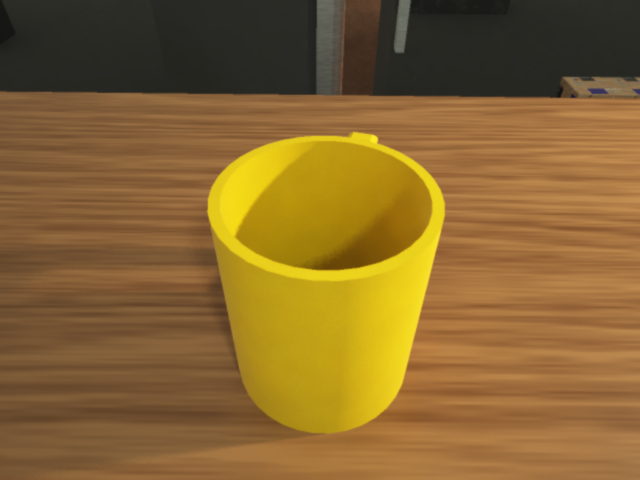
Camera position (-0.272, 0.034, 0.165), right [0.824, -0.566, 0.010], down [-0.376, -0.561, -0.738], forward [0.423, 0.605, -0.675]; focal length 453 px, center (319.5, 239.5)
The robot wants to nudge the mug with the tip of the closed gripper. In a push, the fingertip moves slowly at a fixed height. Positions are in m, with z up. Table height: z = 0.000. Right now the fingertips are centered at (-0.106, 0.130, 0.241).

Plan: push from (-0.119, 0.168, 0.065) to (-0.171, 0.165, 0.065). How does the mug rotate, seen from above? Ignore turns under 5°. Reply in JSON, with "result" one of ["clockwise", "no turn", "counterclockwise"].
{"result": "counterclockwise"}
